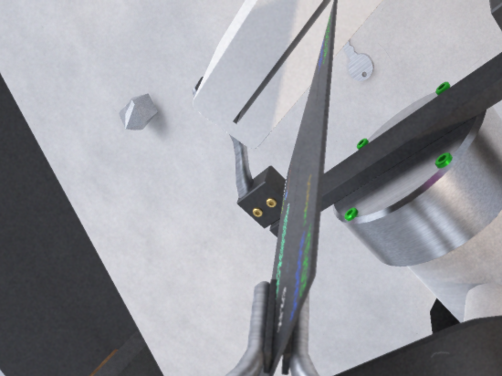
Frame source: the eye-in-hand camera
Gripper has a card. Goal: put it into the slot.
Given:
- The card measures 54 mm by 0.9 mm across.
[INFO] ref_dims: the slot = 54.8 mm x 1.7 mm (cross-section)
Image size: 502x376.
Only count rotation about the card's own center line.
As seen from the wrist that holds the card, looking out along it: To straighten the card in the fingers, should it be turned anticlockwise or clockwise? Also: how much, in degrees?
Anticlockwise, 9.4 degrees
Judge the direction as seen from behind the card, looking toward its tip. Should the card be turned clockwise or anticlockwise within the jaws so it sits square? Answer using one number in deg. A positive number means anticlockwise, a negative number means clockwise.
9.4
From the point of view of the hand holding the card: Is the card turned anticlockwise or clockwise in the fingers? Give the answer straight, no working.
Clockwise
